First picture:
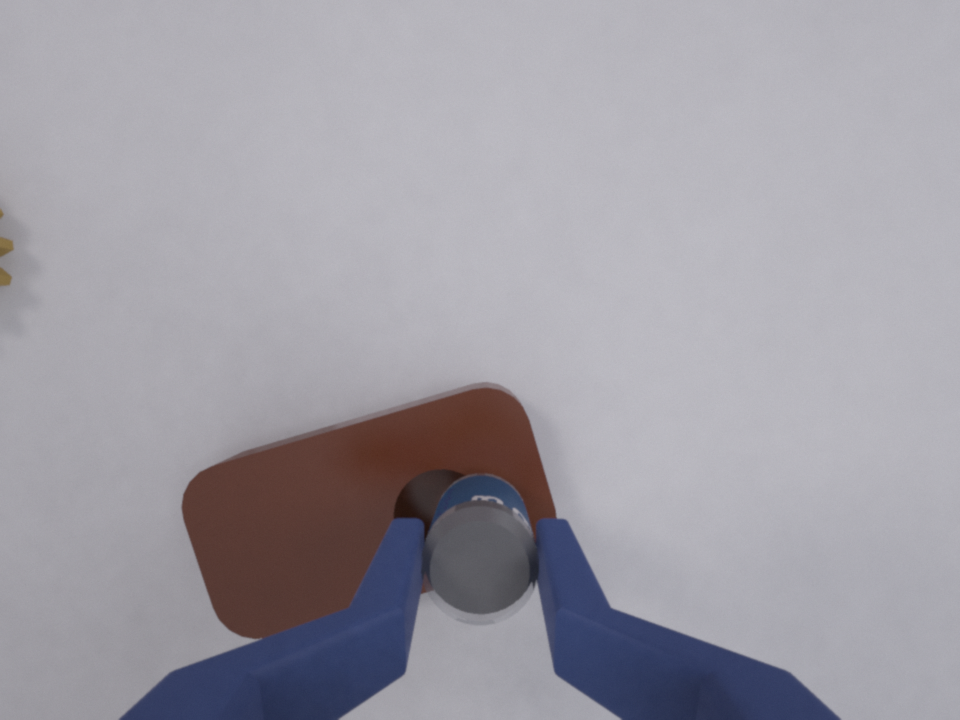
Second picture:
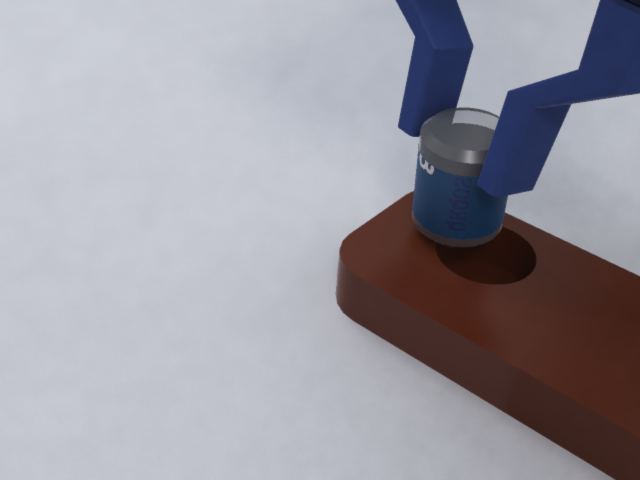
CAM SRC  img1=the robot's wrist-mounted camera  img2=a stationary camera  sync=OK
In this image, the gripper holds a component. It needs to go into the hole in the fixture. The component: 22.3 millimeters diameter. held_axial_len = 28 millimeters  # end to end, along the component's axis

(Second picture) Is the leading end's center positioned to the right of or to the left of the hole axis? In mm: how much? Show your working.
Leading end at [456, 223], hole at [485, 251]
Gap along the axis ≈ 2.3 mm
Pushed straight in, it lands at [454, 231]
Its miss has a component of 34.3 px to the left
Scale that way ≈ 4.1 px/mm
Offset = 34.3 / 4.1 = 8.4 mm
Final answer: Left, 8.4 mm
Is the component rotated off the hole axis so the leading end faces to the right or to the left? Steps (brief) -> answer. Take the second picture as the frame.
Leading end at [456, 223]
20 mm back along its center line: [465, 157]
If it were straight, that would be at [468, 155]
The difference has a component of 2.9 px to the left
At about 4.3 px/mm, that's 2.9 / 4.3 = 0.7 mm
Its tail end leans asin(0.7 / 20) = 2° that way, so its leading end points to the right
Final answer: Right
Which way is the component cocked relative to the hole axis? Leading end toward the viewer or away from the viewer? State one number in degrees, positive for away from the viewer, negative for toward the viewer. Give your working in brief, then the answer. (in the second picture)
Leading end at [456, 223]
20 mm back along its center line: [465, 157]
If it were straight, that would be at [468, 155]
The difference has a component of 2.2 px toward the viewer
At about 2.2 px/mm, that's 2.2 / 2.2 = 1.0 mm
Its tail end leans asin(1.0 / 20) = 3° that way, so its leading end points away from the viewer
Final answer: +3
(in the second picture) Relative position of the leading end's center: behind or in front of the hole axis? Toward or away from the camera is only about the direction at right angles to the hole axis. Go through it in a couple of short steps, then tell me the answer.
The second picture: leading end at [456, 223], hole at [485, 251]
The first picture: leading end at [481, 515], hole at [441, 516]
Let g be the gap along the axis, d the offset away from the second picture's camera, and s the offset to the right in the second picture
s ≈ -8.4 mm
In the second picture it looks 5.3 mm out along the axis: 0.8 g + 0.6 d + 0.01 s = 5.3
In the first picture it looks 9.7 mm across the axis (right is positive): 0.82 d - 0.57 s = 9.7
Solving: g = 2.2 mm, d = 6.0 mm
Final answer: Behind
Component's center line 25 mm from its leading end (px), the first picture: [479, 563]
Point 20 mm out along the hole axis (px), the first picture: [432, 557]
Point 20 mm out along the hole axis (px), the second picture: [500, 183]
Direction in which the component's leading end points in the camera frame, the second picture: [-0.01, 0.77, 0.64]
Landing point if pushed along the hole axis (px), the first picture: [481, 512]
